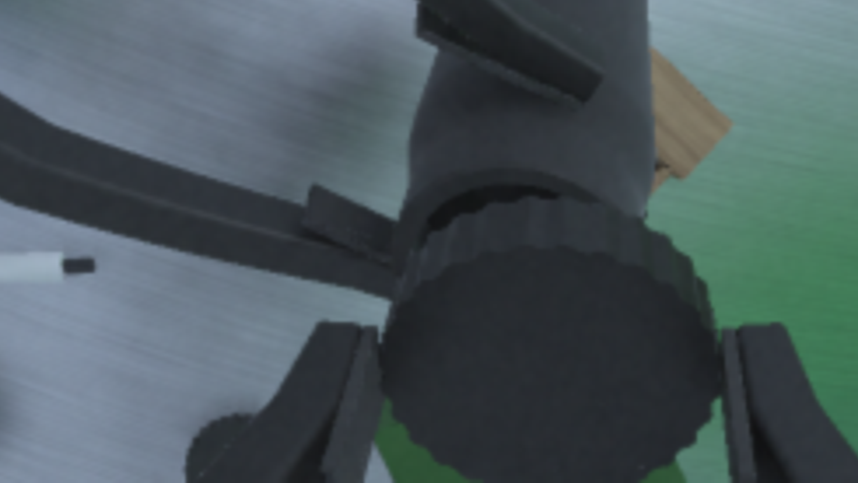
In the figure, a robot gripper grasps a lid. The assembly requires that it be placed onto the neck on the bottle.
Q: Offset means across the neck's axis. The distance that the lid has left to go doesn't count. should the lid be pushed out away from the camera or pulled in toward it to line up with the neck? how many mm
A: pushed out away from the camera, 3 mm
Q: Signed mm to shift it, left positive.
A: 6 mm
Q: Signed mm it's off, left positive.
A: -6 mm
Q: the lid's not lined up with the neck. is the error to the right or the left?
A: to the right
